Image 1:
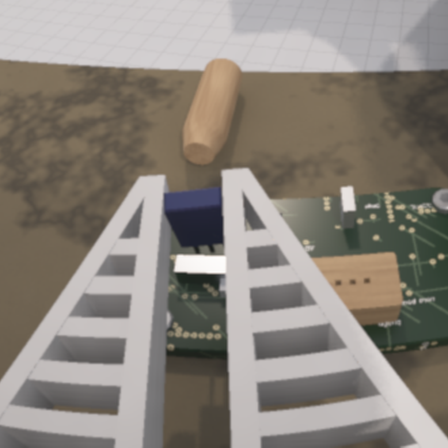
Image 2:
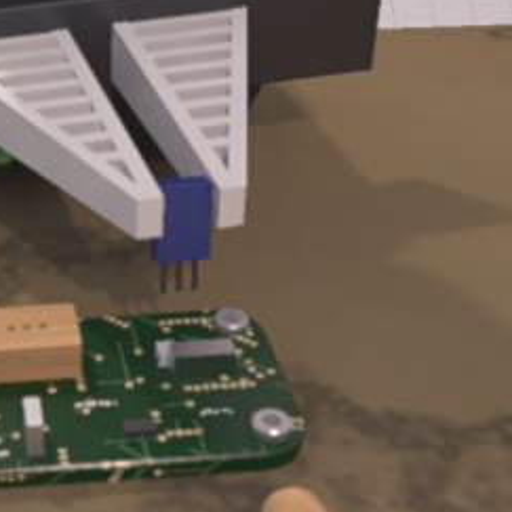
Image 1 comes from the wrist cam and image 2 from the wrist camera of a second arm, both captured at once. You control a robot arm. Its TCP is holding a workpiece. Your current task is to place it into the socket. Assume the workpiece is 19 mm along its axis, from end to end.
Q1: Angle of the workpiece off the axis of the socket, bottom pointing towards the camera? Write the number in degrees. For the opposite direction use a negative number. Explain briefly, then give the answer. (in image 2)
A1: If it were straight, the workpiece would be seen about 56° from end-on
It's seen about 66° from end-on
Its top leans 66 - 56 = 10° further from the camera, so its bottom points nearer to the camera
=> 10
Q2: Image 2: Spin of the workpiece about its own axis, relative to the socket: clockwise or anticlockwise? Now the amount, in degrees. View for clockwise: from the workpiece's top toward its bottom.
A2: anticlockwise, 7°
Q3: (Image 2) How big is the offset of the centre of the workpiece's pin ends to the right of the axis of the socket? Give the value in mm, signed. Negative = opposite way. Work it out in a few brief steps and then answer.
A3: Bottom at (178, 291), socket at (26, 326)
Gap along the axis ≈ 7.1 mm
Pushed straight in, it lands at (176, 326)
Its miss has a component of 150.3 px to the right
Scale that way ≈ 6.14 px/mm
Offset = 150.3 / 6.14 = 24.5 mm
=> 24.5
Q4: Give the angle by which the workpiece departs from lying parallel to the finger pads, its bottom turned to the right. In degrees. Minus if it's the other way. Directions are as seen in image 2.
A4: -3
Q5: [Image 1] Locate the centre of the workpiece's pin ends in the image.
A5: (212, 251)
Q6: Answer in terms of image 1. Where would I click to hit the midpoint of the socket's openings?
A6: (352, 281)
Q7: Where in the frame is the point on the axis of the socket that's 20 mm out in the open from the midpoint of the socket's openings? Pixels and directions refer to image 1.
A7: (360, 213)
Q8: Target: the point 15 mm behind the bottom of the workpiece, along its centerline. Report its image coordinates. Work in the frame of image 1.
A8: (196, 210)
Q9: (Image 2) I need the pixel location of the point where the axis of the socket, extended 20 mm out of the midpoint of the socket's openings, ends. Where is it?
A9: (23, 224)
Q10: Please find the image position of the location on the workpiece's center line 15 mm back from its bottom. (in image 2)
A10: (181, 203)
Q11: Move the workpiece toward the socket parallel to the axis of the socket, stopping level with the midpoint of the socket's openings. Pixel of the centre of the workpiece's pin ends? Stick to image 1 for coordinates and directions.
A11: (217, 272)
